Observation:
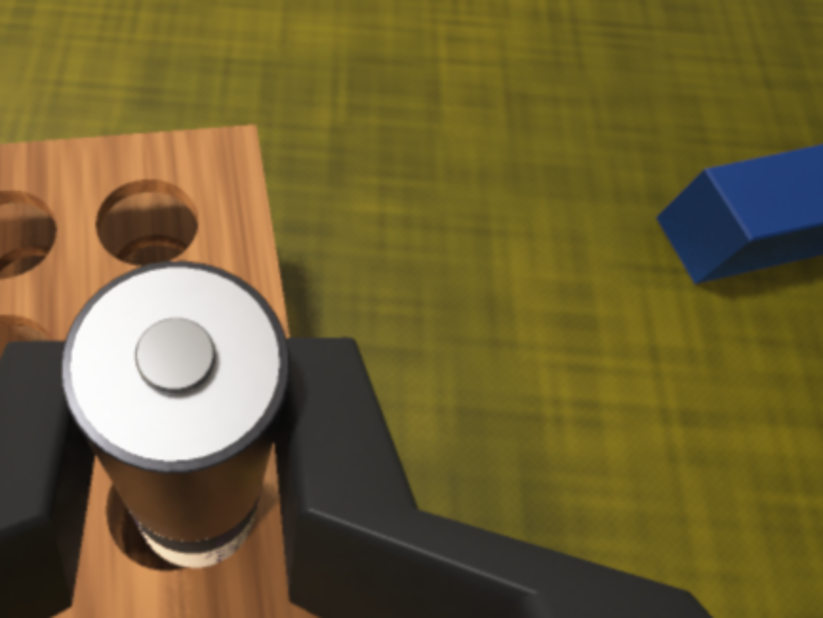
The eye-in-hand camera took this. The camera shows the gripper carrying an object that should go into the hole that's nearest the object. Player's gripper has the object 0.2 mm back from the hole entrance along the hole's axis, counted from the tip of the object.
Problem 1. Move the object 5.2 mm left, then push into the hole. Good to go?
Yes. It's already straight, so go ahead.
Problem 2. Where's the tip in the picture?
x=196, y=506
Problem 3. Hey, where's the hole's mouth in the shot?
x=167, y=506
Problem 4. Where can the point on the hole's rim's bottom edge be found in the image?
x=165, y=571
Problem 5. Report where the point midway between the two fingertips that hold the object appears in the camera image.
x=184, y=391
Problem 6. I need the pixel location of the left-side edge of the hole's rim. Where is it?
x=106, y=506
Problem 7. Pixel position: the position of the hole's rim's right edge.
x=229, y=506
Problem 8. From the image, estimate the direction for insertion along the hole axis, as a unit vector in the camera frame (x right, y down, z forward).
[-0.02, 0.42, 0.91]
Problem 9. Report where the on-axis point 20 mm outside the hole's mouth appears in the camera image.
x=159, y=481
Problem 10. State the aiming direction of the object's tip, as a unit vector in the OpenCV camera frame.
[-0.02, 0.42, 0.91]
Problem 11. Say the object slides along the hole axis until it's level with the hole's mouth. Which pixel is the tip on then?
x=196, y=506
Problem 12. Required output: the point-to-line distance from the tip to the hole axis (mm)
5.2 mm
